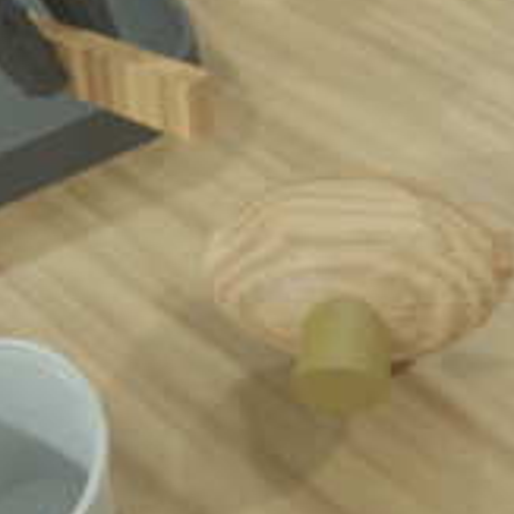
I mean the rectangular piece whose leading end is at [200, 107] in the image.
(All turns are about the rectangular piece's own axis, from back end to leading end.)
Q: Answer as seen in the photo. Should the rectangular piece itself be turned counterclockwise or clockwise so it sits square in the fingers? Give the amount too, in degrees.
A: 15° counterclockwise

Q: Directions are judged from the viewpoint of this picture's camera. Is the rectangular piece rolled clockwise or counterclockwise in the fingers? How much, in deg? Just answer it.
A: 15° clockwise

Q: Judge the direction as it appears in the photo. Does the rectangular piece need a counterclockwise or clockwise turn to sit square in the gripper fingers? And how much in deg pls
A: 15° counterclockwise

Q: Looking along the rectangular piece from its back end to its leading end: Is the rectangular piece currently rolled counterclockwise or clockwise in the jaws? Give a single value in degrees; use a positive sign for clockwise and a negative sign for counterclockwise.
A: -15
